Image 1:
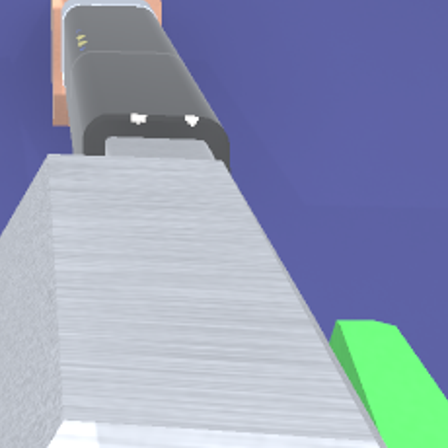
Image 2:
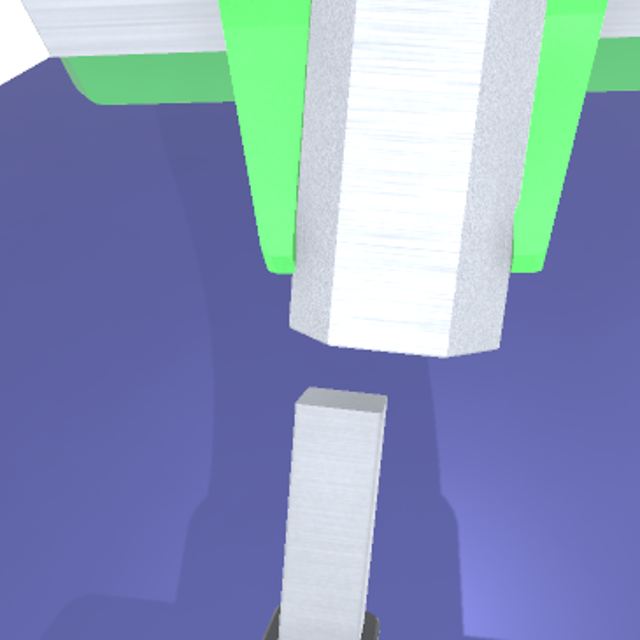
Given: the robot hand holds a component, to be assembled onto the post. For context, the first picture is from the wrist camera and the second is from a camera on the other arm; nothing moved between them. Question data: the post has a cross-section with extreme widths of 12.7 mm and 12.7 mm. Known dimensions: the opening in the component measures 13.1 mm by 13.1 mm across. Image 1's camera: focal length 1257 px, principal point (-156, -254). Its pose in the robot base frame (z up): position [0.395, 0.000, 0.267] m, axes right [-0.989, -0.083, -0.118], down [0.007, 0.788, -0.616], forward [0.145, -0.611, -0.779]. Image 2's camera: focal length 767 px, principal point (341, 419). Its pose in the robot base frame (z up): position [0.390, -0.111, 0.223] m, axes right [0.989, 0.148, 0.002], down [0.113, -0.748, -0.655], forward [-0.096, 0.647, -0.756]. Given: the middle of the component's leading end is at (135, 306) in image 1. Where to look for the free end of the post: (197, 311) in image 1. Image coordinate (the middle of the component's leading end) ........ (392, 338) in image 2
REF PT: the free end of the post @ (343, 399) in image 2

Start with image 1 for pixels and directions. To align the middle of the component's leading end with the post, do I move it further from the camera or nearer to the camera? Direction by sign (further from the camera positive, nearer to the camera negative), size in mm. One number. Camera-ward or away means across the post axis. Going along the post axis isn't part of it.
5.8
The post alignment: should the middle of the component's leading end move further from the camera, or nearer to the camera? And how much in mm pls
further, 5.8 mm
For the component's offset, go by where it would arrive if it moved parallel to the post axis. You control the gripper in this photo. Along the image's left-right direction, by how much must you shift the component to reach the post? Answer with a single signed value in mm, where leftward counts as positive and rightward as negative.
-5.3 mm
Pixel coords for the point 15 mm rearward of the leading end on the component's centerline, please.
(152, 383)
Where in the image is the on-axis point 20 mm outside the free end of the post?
(231, 411)
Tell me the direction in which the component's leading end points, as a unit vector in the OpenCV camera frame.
[0.14, 0.05, 0.99]
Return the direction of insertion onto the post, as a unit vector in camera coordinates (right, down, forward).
[0.14, 0.05, 0.99]
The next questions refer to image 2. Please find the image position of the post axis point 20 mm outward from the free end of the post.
(355, 265)
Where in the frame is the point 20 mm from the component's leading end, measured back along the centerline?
(407, 192)
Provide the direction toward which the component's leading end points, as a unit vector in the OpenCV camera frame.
[-0.09, 0.97, 0.24]
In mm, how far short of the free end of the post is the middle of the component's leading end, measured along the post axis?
10.5 mm
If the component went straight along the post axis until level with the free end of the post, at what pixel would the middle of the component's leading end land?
(385, 410)
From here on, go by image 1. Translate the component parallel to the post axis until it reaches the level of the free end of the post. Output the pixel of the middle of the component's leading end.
(126, 263)
